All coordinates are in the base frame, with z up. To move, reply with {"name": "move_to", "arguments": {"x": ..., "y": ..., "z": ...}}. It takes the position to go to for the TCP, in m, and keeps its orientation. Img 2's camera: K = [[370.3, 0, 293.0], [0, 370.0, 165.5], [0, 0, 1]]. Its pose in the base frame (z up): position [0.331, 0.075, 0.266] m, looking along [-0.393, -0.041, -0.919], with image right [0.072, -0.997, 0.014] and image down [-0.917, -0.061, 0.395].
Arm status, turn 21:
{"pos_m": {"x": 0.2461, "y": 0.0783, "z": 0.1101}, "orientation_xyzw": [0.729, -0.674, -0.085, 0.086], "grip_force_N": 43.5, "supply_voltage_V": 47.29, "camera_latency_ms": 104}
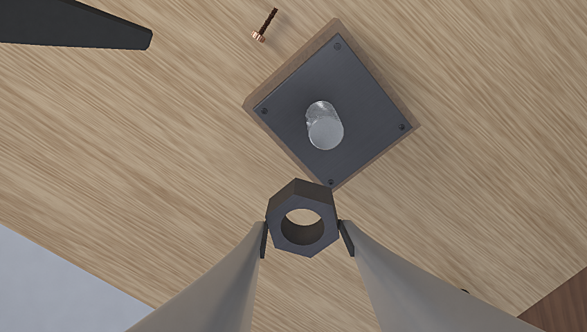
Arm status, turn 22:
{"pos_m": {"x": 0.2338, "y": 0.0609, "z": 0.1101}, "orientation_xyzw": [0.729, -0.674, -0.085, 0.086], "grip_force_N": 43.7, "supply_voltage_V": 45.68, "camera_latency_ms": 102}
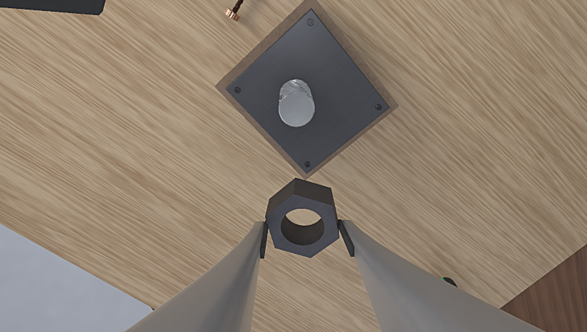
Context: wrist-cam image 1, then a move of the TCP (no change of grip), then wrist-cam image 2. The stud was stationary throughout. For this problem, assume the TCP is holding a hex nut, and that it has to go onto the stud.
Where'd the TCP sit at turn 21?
{"x": 0.2461, "y": 0.0783, "z": 0.1101}
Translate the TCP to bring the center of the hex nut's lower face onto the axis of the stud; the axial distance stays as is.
{"name": "move_to", "arguments": {"x": 0.2779, "y": 0.0674, "z": 0.1101}}
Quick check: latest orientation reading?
[0.729, -0.674, -0.085, 0.086]
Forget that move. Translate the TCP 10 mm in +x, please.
{"name": "move_to", "arguments": {"x": 0.2438, "y": 0.0609, "z": 0.1101}}
